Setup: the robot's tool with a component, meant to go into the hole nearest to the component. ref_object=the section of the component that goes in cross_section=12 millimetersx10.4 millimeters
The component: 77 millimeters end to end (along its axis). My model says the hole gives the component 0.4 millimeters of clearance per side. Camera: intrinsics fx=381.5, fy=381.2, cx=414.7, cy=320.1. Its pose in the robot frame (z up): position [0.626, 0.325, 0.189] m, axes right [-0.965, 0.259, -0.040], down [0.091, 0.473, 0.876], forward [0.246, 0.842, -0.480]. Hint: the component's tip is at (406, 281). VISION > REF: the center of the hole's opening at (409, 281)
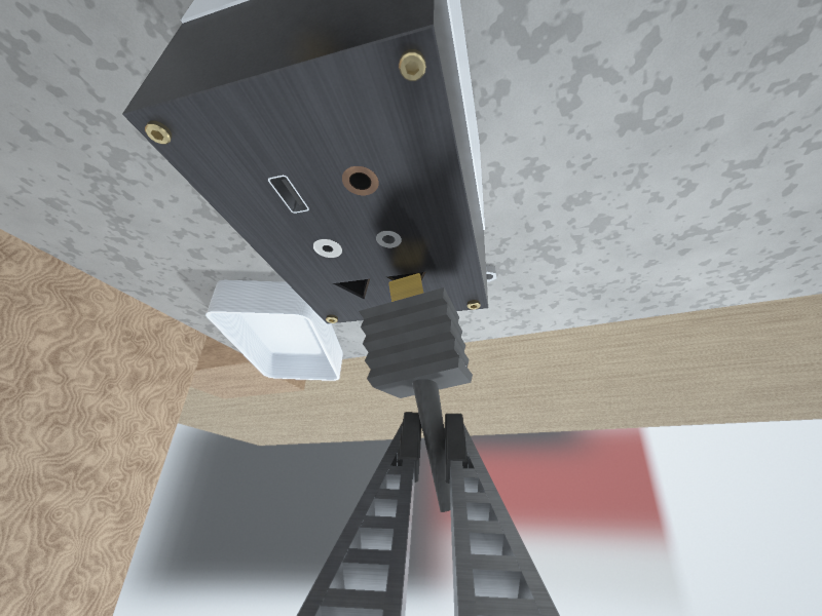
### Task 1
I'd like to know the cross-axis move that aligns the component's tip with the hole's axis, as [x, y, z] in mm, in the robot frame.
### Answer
[0.1, 3.0, 0.0]
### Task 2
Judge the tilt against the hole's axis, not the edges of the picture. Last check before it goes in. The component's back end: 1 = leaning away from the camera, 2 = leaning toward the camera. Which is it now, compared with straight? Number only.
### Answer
1
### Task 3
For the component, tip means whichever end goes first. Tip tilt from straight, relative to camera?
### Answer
7° toward the camera.
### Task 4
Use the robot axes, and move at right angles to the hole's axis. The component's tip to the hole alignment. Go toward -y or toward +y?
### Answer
+y
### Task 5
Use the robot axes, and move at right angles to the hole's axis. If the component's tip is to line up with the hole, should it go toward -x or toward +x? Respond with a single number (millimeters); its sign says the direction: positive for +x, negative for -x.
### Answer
0
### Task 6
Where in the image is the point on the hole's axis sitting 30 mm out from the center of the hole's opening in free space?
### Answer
(404, 354)
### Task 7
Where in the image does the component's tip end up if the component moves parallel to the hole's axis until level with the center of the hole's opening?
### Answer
(407, 276)
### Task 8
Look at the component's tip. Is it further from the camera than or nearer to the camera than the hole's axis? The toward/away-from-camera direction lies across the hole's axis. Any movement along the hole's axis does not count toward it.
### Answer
nearer
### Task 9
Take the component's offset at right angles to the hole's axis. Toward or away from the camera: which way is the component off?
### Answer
Toward the camera
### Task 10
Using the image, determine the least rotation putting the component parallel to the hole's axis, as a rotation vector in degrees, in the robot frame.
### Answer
[10, 10, 0]
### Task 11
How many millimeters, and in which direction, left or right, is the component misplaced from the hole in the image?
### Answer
1 mm, left
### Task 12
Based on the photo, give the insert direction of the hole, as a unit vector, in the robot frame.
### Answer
[0.00, 0.00, -1.00]
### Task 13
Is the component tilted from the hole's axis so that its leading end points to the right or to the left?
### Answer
left
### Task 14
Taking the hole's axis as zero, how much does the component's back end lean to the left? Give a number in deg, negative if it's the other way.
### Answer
-12
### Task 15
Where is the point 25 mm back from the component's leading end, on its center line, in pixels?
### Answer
(418, 345)
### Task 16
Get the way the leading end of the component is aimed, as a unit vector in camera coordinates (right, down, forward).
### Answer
[-0.17, -0.92, 0.36]
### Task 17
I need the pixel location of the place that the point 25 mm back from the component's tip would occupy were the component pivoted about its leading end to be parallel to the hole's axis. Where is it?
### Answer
(403, 342)
